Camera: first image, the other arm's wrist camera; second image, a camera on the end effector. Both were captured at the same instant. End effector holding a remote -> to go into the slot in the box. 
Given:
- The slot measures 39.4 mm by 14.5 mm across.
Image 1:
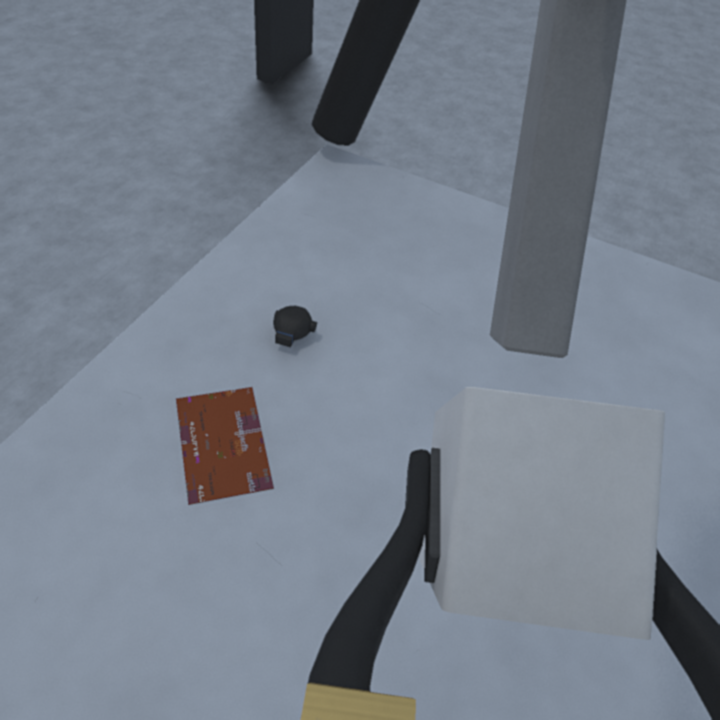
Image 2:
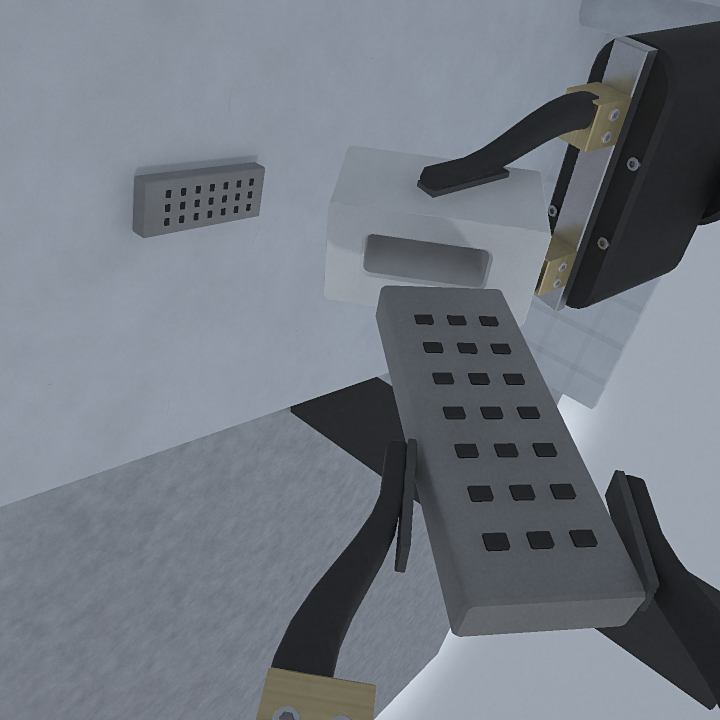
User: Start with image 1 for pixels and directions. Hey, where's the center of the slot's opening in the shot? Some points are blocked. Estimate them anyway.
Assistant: x=530, y=413
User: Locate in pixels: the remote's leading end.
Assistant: x=523, y=347
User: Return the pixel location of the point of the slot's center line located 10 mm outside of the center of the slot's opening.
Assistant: x=534, y=371
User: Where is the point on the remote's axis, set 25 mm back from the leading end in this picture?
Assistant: x=540, y=238
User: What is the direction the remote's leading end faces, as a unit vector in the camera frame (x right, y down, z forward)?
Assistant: [-0.13, 0.98, 0.12]
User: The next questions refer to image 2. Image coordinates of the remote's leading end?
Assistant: x=438, y=303
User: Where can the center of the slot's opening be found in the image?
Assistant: x=424, y=263
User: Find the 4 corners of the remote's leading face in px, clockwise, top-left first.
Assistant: x=383, y=285, x=499, y=289, x=489, y=319, x=377, y=316
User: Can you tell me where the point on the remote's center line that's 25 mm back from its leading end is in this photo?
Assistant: x=457, y=357
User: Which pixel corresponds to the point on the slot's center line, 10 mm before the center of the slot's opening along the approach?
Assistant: x=422, y=281
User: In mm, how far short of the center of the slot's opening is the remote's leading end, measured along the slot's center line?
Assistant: 14.5 mm
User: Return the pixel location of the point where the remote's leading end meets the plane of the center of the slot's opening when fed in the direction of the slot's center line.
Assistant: x=440, y=276
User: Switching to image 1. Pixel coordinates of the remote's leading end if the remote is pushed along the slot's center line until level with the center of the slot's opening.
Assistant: x=517, y=409
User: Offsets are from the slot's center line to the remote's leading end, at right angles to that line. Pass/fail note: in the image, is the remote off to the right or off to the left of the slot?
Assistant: Off to the left
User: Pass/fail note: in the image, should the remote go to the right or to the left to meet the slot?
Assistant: To the right
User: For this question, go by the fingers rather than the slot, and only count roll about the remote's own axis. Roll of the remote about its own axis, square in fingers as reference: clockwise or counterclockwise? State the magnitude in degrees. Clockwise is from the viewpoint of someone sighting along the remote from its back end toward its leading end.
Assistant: 3° clockwise
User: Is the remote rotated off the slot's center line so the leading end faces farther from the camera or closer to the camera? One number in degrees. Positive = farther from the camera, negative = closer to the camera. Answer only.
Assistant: +14
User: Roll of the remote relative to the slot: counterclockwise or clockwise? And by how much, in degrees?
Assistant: 3° clockwise
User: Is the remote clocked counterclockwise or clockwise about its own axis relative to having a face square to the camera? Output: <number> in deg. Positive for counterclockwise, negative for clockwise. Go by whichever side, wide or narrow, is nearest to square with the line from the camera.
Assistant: +8
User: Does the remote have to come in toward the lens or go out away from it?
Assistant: out
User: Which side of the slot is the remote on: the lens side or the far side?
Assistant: the lens side
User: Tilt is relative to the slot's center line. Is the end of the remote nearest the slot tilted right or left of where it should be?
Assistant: left
